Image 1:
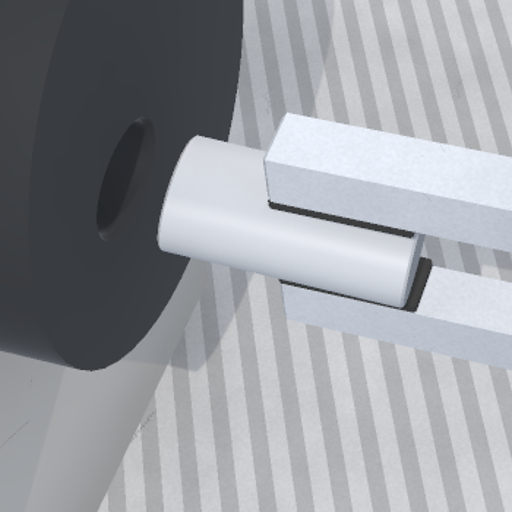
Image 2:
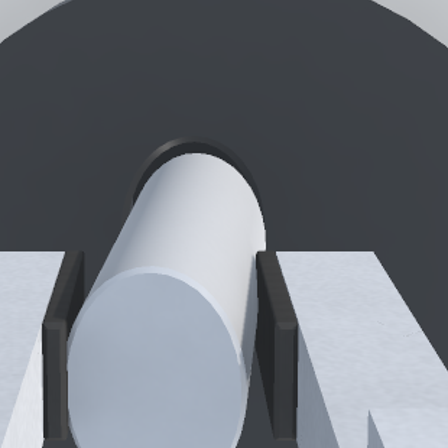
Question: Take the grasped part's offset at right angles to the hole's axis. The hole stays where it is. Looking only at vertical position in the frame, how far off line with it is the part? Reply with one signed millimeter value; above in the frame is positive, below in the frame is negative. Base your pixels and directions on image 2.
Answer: +1.0 mm

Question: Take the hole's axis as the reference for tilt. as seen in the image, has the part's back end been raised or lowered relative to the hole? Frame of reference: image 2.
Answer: it's been lowered.

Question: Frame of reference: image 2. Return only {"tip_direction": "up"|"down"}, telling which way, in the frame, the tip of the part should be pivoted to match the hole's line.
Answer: {"tip_direction": "down"}

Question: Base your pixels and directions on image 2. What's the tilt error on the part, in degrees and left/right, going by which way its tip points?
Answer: 6.5° right
